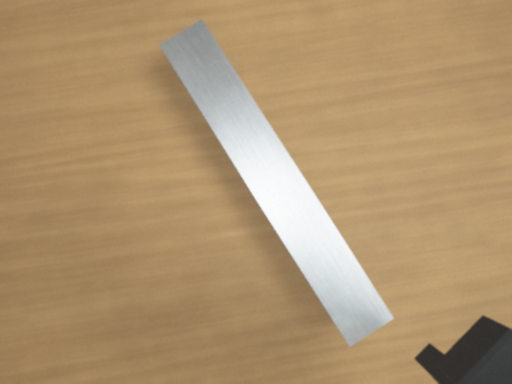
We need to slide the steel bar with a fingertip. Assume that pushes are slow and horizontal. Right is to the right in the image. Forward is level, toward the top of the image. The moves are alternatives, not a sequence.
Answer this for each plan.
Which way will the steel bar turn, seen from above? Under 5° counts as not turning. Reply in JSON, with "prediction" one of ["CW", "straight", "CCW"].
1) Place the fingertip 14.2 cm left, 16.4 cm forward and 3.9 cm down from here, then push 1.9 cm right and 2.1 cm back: {"prediction": "straight"}
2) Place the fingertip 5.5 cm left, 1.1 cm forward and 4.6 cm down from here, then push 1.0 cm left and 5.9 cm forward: {"prediction": "CCW"}
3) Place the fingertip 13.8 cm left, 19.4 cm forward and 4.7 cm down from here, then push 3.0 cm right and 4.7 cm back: {"prediction": "straight"}
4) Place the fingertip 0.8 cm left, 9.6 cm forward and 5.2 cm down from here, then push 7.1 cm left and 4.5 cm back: {"prediction": "CW"}
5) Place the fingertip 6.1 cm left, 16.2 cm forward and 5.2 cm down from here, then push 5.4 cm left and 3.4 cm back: {"prediction": "CCW"}
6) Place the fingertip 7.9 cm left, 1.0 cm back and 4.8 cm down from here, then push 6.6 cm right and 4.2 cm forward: {"prediction": "CCW"}
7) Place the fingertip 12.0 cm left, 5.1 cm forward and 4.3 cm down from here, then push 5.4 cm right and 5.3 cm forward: {"prediction": "CW"}
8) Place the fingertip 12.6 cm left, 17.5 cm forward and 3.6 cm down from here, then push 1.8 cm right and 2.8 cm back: {"prediction": "straight"}
